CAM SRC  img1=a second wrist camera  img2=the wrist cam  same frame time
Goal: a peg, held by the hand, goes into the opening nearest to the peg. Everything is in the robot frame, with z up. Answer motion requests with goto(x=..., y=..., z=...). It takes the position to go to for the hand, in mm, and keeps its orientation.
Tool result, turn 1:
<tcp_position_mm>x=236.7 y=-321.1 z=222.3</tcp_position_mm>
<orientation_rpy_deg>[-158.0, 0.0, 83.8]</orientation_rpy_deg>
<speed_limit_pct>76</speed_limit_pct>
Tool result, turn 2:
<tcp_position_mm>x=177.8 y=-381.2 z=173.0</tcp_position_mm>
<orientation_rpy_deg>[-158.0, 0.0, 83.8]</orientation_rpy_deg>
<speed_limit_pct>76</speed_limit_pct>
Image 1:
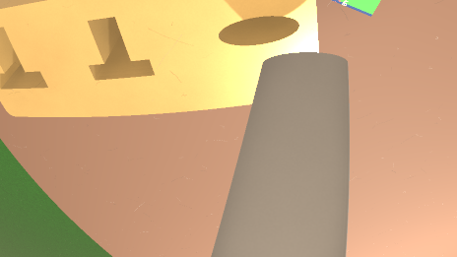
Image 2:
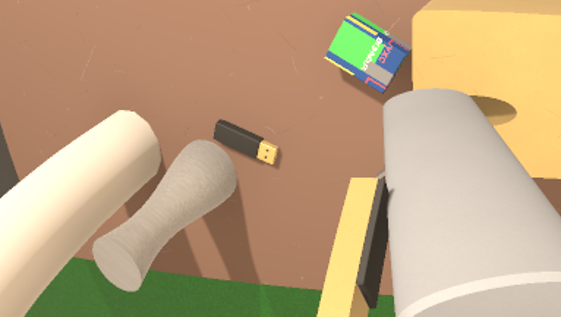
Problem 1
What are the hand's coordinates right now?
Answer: x=177.8 y=-381.2 z=173.0

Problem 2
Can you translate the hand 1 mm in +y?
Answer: goto(x=177.8, y=-380.2, z=173.0)
